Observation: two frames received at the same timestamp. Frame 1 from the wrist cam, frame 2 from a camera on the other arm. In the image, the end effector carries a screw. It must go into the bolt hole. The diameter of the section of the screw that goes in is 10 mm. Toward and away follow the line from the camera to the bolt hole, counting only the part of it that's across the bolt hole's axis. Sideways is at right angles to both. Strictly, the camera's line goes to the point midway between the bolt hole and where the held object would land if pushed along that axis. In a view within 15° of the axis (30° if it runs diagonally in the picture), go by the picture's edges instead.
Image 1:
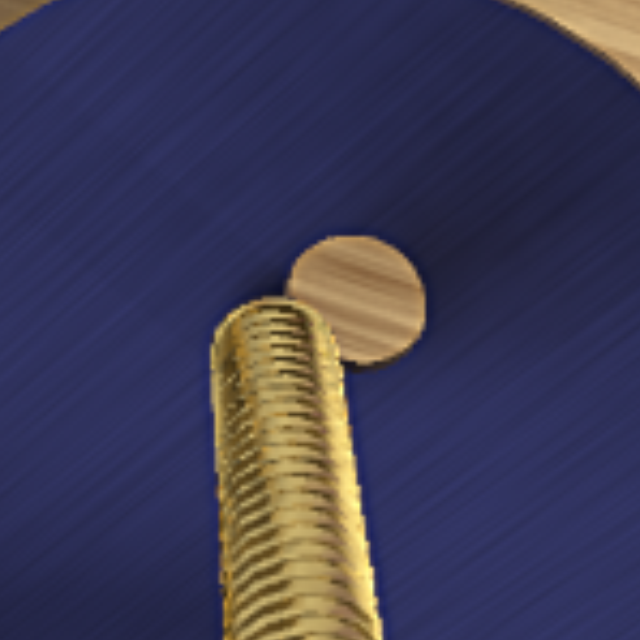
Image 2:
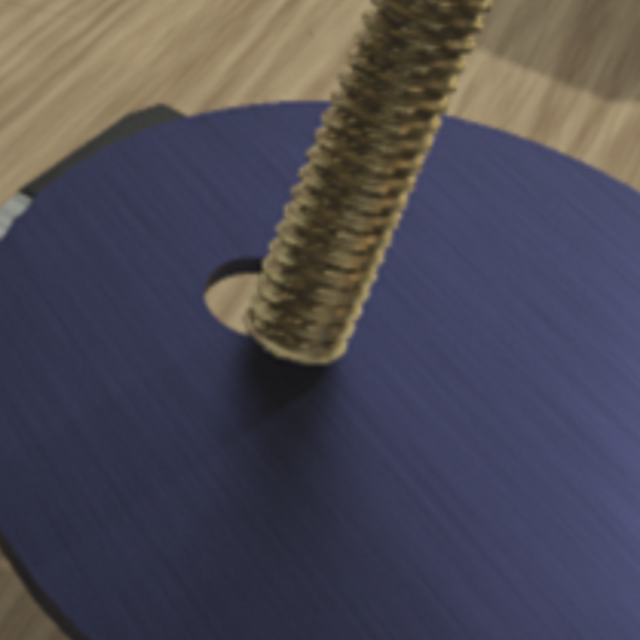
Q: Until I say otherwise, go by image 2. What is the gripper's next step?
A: Swing the screw's back end 9° left and 14° closer to the camera, pivoting on its leading end. Move the screw 3.5 mm left and 6.1 mm farther from the camera. Then push it straight in.
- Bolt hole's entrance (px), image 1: (354, 305)
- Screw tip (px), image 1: (274, 349)
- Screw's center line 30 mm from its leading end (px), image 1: (296, 575)
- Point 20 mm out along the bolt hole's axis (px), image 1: (306, 399)
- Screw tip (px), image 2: (291, 336)
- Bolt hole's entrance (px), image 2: (261, 295)
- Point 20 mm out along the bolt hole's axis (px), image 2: (294, 130)
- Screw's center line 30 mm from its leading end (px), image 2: (411, 46)
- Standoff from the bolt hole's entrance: 1.4 mm
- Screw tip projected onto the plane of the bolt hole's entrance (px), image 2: (289, 347)
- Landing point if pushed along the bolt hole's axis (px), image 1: (277, 343)
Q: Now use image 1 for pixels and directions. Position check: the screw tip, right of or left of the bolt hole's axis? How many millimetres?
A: Left, 3.8 mm
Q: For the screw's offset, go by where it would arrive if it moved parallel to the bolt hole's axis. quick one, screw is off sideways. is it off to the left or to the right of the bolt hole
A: to the left
